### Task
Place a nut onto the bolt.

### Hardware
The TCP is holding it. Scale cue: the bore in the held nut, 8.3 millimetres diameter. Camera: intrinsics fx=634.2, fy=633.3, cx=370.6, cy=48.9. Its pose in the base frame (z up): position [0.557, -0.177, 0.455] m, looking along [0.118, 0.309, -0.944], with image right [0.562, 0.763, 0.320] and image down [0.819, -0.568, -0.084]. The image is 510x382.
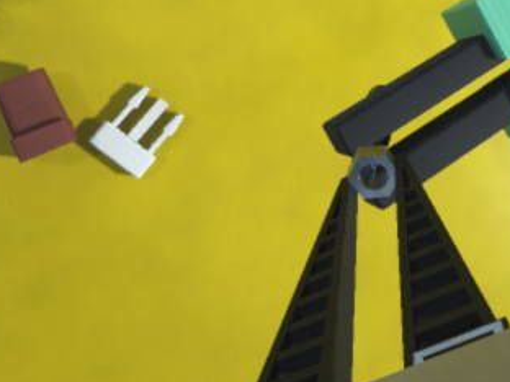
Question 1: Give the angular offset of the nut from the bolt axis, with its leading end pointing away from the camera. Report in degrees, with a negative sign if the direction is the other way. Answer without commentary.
-2
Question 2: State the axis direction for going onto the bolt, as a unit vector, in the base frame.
[0.00, 0.50, -0.87]
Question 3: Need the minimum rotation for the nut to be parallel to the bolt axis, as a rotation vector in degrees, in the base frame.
[3, -5, -3]
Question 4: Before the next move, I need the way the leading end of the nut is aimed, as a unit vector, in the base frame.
[-0.11, 0.46, -0.88]
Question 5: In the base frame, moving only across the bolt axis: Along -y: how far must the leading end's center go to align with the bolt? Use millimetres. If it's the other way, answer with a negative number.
4.6
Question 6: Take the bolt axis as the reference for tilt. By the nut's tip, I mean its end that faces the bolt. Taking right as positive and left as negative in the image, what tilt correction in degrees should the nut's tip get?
6°
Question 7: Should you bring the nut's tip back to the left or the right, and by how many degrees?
The right, 6°
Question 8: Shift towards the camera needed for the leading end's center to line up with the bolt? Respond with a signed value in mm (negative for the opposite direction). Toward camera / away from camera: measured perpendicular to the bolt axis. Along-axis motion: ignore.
-4.3
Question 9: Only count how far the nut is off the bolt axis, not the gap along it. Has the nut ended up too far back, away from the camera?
No
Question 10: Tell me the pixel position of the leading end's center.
(373, 166)
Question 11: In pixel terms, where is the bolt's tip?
(360, 174)
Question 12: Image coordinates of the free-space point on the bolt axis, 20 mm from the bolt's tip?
(351, 204)
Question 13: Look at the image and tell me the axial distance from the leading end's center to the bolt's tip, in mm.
1.7 mm
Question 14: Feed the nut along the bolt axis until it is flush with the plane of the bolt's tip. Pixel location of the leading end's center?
(374, 163)
